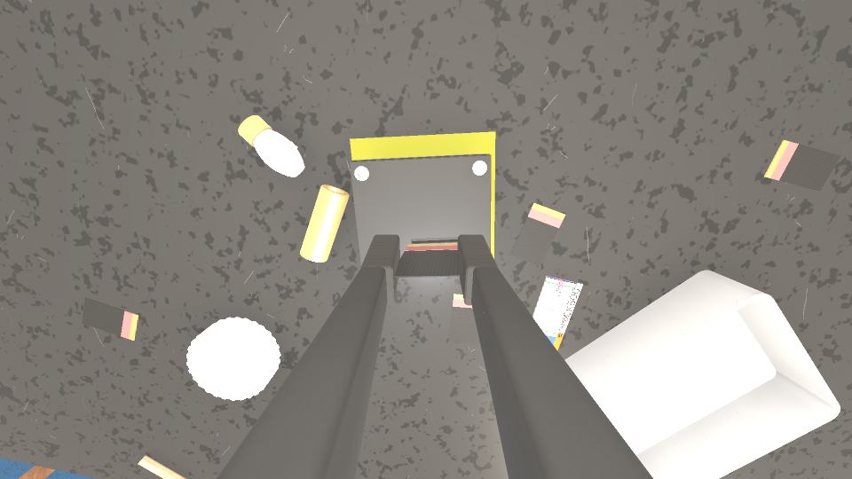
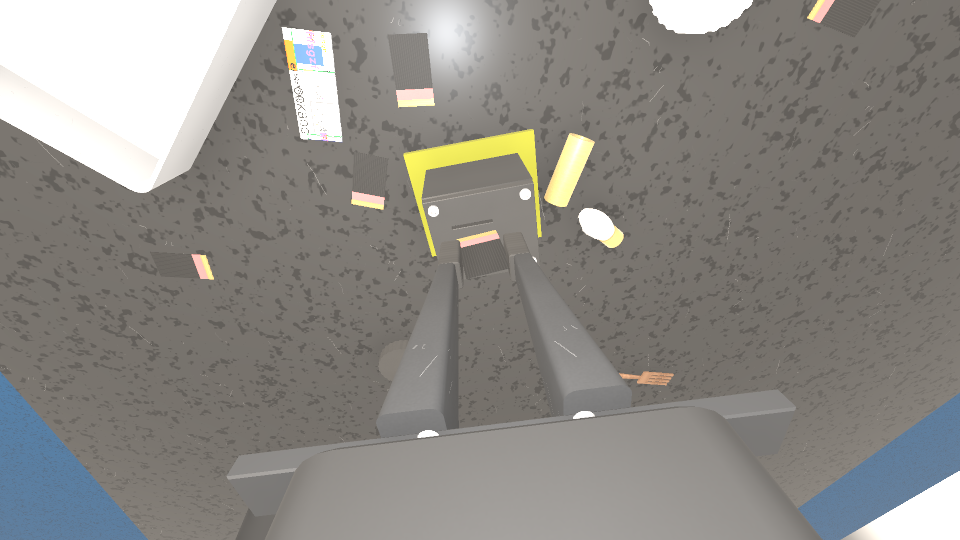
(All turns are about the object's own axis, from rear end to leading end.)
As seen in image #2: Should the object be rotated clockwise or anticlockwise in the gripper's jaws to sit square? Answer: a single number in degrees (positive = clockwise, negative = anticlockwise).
3
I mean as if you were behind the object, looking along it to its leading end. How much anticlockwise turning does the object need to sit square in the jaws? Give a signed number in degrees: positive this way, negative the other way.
-3
